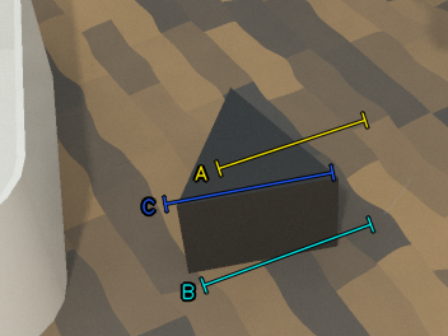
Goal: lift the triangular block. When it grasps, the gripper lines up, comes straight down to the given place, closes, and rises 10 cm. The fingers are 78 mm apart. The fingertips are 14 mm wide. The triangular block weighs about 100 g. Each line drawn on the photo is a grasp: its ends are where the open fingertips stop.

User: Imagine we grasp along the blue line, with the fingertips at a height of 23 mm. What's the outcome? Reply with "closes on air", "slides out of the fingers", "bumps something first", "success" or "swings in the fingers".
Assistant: success
